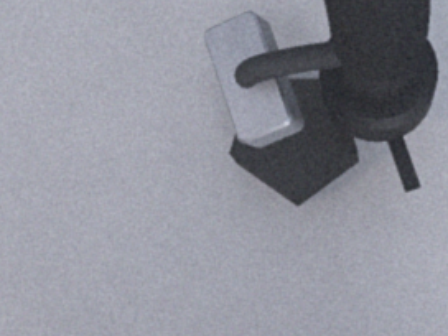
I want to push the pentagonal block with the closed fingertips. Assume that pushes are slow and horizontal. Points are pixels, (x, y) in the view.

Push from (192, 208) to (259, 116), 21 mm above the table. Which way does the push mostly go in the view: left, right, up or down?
up

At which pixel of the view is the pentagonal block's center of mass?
(295, 137)

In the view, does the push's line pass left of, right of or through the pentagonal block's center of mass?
Left of it

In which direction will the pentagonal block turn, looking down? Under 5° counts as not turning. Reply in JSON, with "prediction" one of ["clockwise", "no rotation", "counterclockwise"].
{"prediction": "clockwise"}
